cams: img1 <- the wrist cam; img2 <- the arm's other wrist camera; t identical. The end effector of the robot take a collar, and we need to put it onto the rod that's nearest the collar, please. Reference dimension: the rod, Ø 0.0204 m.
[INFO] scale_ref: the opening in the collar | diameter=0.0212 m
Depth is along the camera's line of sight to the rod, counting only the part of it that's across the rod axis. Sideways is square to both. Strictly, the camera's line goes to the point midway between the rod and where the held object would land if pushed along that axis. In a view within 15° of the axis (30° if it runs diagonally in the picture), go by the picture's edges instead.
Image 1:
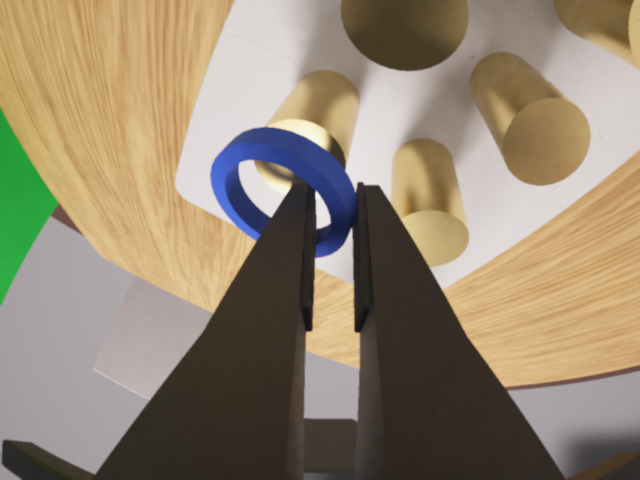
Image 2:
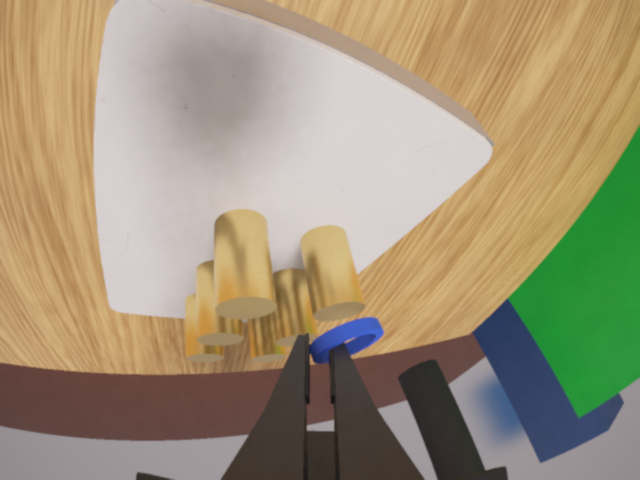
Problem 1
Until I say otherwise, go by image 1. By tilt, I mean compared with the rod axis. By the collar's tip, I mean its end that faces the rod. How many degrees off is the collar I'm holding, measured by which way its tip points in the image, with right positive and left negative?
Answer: 8.3°

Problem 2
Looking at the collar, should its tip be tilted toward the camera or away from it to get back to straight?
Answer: away
